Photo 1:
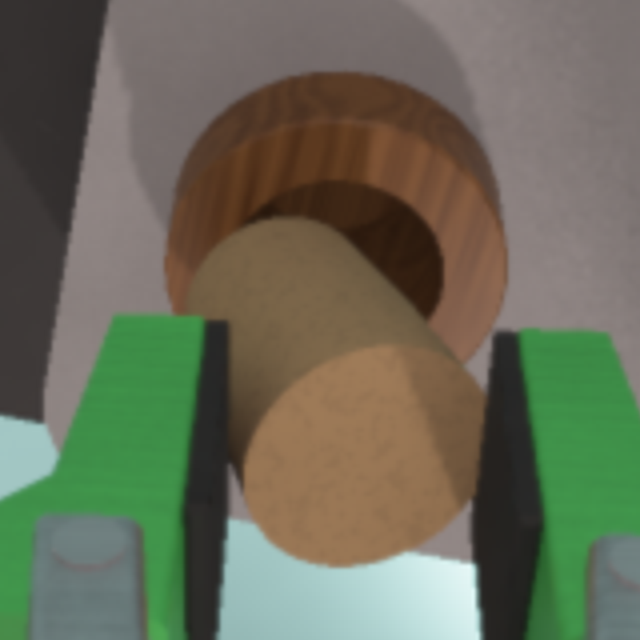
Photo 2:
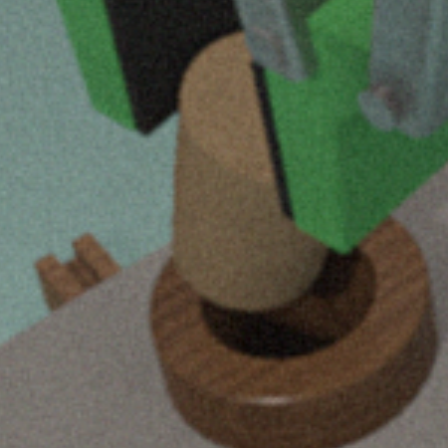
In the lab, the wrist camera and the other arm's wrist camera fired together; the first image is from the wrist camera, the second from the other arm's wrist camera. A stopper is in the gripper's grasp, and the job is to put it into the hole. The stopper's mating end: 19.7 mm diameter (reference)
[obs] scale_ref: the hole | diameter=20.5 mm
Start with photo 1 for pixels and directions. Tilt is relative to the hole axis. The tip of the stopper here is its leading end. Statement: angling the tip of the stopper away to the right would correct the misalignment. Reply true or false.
true
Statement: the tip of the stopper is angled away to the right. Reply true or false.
false
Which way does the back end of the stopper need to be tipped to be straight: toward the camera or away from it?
The back end needs to be tipped away from the camera.
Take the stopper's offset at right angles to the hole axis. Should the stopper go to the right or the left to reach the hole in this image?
The right
